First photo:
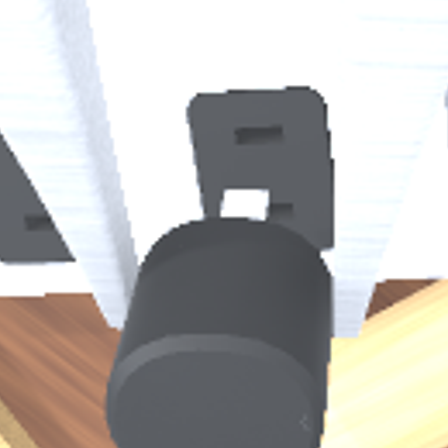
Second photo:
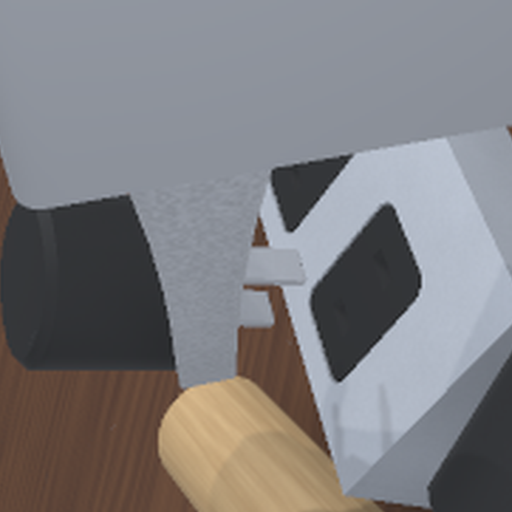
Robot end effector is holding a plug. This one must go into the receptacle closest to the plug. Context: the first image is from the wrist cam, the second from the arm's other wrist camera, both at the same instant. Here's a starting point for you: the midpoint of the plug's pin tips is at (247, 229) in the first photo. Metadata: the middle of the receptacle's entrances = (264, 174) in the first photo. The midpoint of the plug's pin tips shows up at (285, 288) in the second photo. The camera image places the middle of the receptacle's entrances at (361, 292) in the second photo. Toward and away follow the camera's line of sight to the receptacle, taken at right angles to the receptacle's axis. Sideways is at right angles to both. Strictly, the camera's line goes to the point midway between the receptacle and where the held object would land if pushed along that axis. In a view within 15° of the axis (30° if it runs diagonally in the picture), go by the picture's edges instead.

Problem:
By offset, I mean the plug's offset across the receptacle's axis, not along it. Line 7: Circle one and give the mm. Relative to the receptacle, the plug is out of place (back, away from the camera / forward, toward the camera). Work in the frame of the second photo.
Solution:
Back, away from the camera, 3 mm

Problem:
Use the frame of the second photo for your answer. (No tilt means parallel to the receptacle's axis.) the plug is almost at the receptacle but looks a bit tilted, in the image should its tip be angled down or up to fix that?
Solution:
its tip should be angled down.

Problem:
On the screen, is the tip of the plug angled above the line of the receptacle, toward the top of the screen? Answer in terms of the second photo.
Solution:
Yes

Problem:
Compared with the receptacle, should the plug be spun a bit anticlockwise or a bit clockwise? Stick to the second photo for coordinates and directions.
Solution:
anticlockwise

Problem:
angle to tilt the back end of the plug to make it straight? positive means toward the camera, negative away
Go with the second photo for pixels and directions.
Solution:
+2.5°

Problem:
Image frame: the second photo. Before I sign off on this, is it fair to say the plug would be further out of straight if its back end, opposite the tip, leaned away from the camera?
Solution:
Yes

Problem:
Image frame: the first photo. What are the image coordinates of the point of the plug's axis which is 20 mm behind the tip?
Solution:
(234, 306)

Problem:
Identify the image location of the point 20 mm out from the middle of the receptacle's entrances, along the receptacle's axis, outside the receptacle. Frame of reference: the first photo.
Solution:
(238, 222)

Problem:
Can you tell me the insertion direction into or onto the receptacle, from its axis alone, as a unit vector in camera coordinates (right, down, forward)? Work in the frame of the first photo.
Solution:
[0.10, -0.42, 0.90]

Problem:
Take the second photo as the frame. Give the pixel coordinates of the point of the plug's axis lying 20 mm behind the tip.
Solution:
(176, 284)

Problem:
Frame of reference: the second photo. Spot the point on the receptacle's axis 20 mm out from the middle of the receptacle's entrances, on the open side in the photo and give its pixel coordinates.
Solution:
(264, 267)

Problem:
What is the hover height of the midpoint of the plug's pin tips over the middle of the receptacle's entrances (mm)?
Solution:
13 mm

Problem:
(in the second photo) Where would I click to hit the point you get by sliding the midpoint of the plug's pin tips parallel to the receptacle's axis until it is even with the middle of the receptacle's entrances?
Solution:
(348, 304)

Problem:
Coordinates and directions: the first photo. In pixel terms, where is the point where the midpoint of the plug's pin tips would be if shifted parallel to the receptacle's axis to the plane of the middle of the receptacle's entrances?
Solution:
(265, 197)
